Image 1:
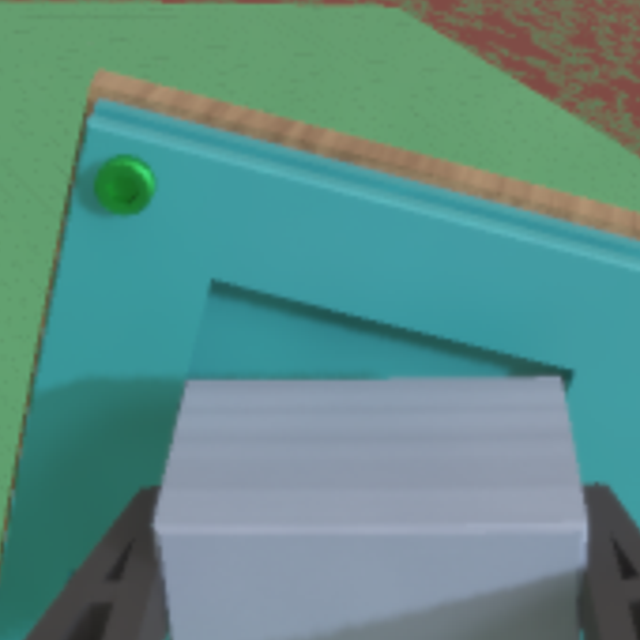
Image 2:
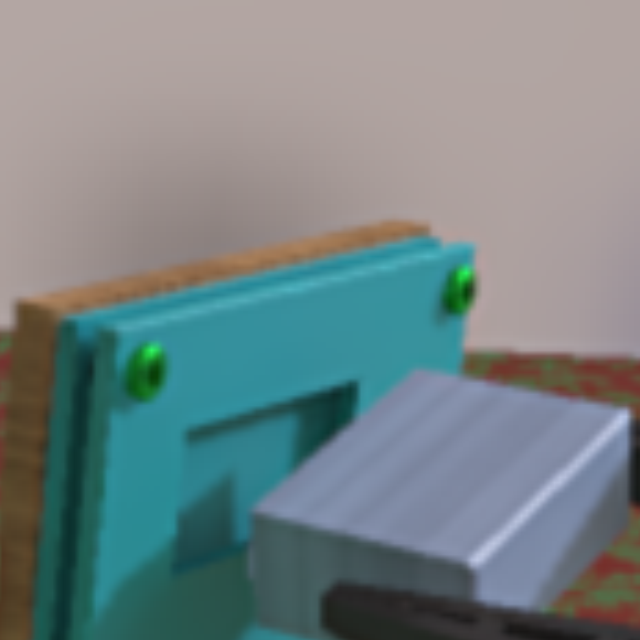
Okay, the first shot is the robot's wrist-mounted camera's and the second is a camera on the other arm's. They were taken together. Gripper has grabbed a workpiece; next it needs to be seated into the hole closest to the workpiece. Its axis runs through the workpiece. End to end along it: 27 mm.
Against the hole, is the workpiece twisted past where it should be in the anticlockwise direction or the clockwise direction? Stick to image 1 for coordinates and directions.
anticlockwise
